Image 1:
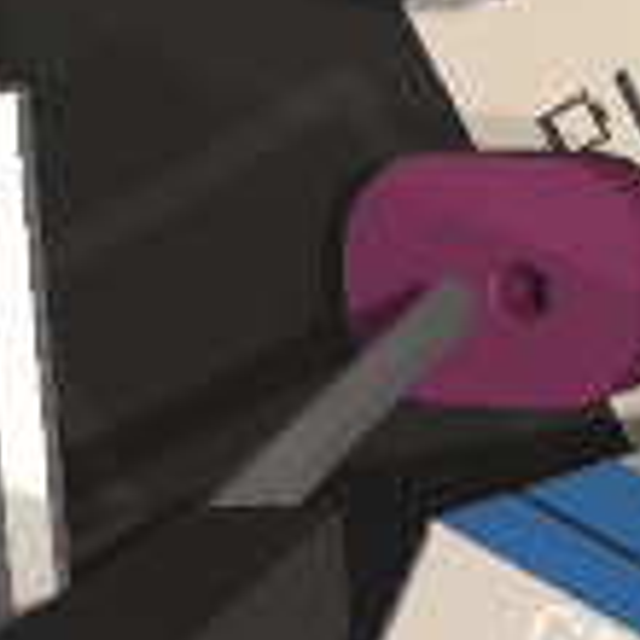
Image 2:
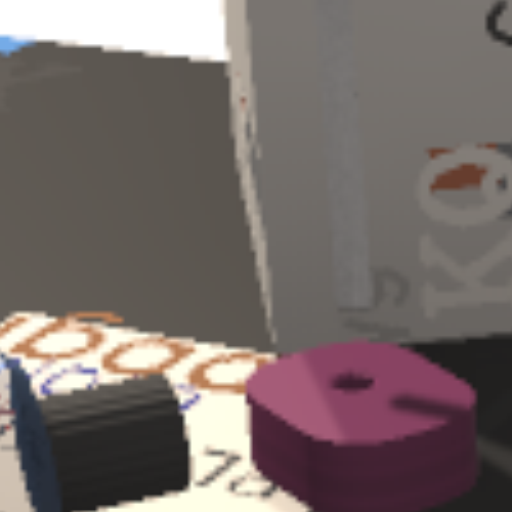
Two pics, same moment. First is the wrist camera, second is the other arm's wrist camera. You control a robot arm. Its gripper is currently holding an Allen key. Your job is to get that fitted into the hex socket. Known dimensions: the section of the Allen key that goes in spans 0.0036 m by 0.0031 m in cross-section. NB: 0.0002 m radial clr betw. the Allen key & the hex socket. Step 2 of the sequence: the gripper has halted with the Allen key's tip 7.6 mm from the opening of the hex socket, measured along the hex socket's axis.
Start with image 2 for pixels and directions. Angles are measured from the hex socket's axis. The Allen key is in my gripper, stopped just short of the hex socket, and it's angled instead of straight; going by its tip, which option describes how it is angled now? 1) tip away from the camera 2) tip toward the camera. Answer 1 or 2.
2
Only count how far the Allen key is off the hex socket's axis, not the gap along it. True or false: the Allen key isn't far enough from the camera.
True
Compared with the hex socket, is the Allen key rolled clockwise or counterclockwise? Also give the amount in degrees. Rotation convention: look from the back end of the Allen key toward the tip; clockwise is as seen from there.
0.0°
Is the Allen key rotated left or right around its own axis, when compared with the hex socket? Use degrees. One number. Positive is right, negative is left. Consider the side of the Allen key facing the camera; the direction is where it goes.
0.0
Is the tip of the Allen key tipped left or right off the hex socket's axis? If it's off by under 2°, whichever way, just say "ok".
ok
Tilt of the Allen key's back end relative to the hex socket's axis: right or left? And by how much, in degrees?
Left, 0.3°
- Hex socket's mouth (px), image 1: (519, 293)
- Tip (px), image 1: (452, 302)
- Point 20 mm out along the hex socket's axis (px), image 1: (376, 323)
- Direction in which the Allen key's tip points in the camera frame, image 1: [0.02, -0.23, 0.97]
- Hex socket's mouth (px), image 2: (354, 381)
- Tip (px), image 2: (355, 308)
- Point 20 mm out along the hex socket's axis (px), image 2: (339, 173)
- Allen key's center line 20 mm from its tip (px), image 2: (338, 83)
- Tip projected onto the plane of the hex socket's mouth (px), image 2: (360, 385)
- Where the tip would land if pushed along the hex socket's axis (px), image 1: (504, 292)
